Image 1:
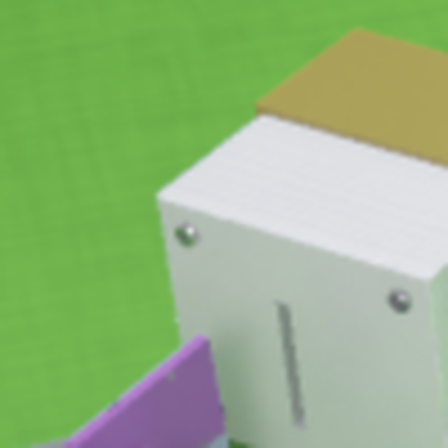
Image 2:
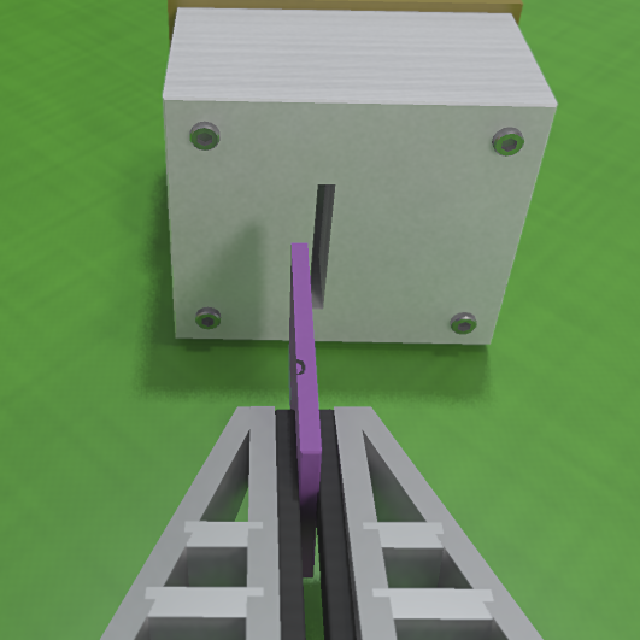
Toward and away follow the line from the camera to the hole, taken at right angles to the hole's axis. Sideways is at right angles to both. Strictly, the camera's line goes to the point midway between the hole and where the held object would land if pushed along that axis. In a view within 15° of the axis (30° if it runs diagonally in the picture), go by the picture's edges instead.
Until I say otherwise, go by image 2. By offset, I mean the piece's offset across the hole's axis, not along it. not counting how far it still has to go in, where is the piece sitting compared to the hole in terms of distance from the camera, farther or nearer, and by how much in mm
nearer, 2 mm
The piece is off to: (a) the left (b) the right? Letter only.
a
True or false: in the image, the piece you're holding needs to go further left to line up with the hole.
False
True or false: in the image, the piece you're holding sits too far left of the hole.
True
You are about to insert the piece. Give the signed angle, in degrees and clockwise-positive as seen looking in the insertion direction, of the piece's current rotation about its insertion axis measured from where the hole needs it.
-2°
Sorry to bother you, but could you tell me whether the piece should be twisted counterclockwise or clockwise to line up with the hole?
Clockwise
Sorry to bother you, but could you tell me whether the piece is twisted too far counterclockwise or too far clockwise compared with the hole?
Counterclockwise
